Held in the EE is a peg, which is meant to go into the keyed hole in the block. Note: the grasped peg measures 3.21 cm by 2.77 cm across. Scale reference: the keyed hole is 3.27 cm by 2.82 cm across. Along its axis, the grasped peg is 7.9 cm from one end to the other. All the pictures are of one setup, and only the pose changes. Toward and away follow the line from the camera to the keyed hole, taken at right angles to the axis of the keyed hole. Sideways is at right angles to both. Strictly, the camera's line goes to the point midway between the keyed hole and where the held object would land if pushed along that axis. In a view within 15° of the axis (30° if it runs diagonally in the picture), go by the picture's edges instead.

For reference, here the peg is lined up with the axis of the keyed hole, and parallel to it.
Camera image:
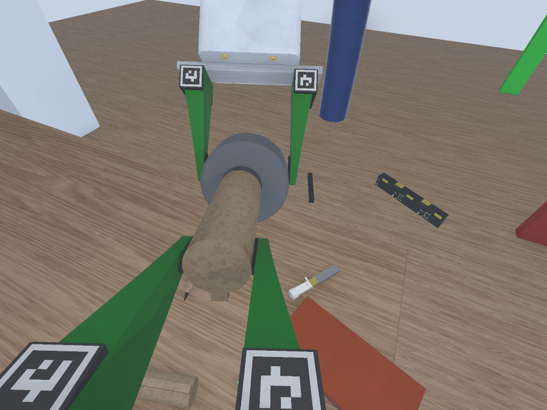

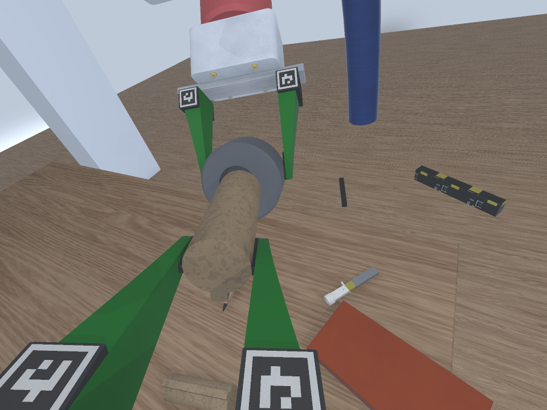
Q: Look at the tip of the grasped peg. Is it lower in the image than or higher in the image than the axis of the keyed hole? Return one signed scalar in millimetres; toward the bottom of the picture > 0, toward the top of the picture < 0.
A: -2.8

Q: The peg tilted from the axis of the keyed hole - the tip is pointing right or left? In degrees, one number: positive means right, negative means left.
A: -8
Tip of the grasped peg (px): (240, 190)
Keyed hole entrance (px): (237, 184)

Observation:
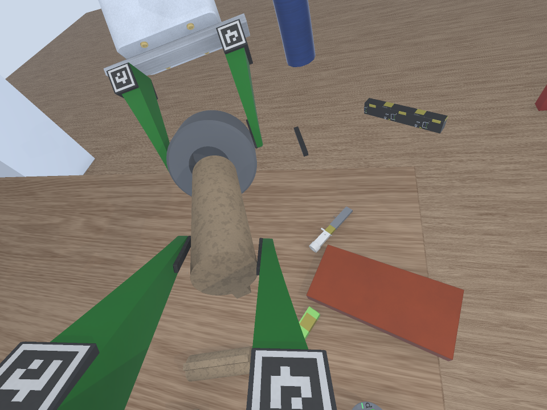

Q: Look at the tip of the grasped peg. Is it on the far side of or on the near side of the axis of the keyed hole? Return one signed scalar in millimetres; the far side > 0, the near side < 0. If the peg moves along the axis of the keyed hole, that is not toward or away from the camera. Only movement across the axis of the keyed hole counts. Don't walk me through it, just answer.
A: -2.8

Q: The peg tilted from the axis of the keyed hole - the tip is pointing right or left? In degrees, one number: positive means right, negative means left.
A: -8
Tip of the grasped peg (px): (214, 175)
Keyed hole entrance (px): (209, 165)

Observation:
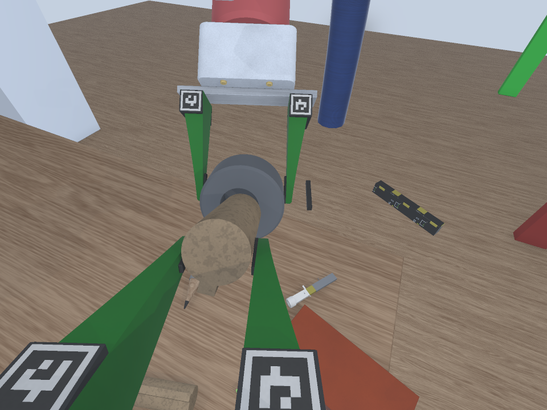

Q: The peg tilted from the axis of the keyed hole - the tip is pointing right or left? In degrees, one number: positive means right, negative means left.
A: 4
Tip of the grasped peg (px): (240, 213)
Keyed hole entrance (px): (239, 206)

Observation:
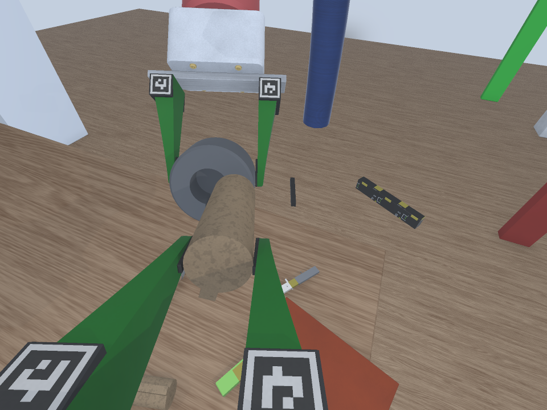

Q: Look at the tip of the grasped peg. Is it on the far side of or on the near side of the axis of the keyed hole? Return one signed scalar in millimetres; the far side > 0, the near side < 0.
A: -10.0

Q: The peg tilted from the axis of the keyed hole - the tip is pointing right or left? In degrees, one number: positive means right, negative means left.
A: -1
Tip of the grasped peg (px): (234, 193)
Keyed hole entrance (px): (209, 187)

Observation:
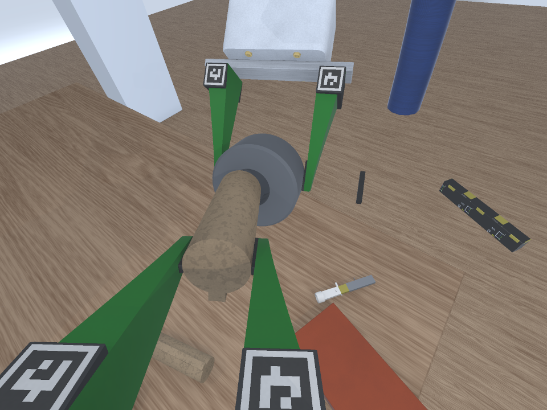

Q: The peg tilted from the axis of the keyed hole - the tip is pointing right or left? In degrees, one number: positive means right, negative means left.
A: -10
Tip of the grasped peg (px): (240, 190)
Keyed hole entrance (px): (250, 188)

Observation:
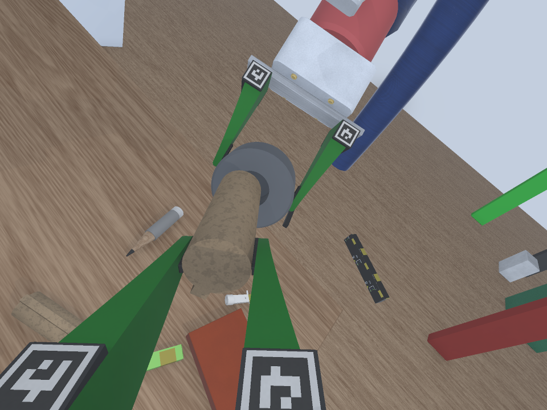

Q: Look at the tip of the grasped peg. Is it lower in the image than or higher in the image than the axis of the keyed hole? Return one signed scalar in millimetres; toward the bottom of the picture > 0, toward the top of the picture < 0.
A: -5.0

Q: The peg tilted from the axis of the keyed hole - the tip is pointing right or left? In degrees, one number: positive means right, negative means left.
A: -6
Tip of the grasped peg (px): (240, 190)
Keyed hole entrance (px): (249, 189)

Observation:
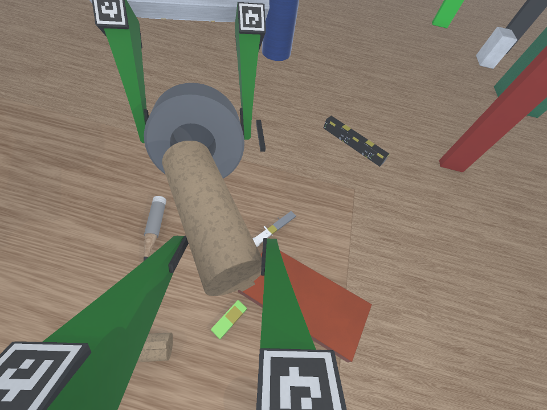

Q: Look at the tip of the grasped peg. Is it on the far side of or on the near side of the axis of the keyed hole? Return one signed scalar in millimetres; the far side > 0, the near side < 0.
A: 1.4

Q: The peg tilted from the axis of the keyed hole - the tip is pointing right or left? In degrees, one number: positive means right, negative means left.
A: -18
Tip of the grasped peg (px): (187, 160)
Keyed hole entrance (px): (193, 145)
